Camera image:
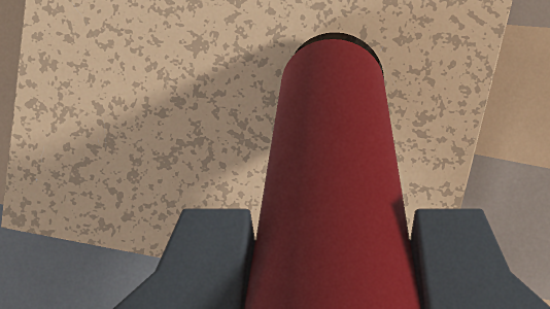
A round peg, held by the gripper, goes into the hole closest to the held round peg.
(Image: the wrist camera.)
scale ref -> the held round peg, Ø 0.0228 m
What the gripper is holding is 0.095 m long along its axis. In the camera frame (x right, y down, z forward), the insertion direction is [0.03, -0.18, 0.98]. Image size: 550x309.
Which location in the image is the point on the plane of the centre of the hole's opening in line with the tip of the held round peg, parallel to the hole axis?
[333, 75]
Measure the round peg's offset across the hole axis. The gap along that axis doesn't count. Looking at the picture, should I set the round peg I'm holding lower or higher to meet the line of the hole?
lower
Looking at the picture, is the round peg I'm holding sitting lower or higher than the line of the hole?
higher
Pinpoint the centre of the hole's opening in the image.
[334, 80]
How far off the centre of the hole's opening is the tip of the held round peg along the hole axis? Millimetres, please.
Can't tell exactly from nearly end-on: probably 0 to 11 mm. A side view would settle it.
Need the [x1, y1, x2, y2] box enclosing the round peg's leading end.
[281, 39, 383, 130]
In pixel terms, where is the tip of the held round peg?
[332, 86]
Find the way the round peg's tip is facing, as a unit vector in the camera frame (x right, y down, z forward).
[0.00, -0.40, 0.92]
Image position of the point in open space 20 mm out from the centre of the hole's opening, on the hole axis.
[332, 105]
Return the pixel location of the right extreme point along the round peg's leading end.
[384, 85]
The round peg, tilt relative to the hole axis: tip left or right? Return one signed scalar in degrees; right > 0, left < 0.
-1
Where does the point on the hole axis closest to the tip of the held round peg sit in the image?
[334, 91]
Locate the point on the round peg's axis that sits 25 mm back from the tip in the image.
[332, 150]
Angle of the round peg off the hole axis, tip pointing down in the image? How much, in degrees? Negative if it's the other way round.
-13
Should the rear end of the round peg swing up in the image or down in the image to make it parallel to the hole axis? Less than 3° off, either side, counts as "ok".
Up
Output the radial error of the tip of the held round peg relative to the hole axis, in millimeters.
1.2
